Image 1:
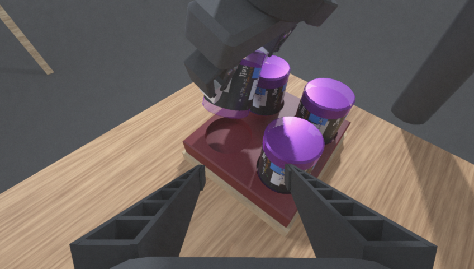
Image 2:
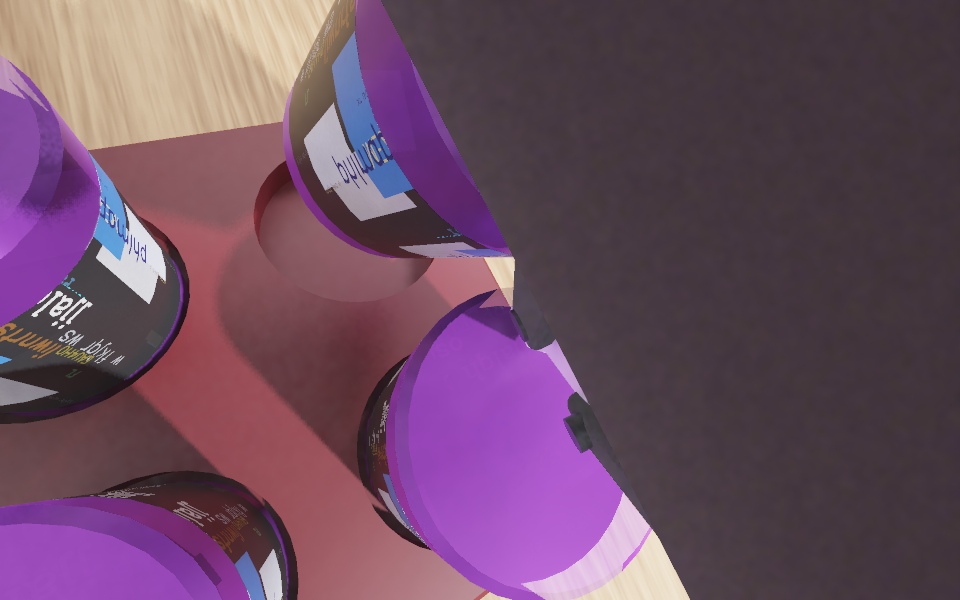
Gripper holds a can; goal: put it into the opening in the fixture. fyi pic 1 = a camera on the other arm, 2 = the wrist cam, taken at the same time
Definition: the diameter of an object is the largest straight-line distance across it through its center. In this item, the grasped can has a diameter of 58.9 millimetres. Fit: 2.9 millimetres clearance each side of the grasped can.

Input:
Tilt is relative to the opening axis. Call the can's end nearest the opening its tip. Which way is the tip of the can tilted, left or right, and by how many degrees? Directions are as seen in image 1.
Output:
Left, 15 degrees
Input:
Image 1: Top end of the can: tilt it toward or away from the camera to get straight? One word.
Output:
toward
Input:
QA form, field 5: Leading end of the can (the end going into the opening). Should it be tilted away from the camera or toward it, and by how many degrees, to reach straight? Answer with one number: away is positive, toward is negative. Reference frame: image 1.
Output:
24°
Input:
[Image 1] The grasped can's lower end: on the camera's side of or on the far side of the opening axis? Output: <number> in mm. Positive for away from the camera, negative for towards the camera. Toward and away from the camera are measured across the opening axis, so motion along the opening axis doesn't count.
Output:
8.7
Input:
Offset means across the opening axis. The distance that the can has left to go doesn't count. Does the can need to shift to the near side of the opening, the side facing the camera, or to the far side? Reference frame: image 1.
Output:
near
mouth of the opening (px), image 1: (228, 134)
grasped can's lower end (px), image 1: (225, 109)
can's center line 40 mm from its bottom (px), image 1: (232, 77)
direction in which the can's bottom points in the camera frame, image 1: [-0.24, 0.87, 0.44]
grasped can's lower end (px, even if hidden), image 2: (393, 155)
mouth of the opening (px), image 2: (353, 218)
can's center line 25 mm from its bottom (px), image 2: (434, 132)
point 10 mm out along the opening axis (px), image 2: (355, 203)
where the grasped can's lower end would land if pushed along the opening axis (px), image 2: (379, 223)
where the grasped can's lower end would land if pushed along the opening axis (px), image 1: (226, 129)
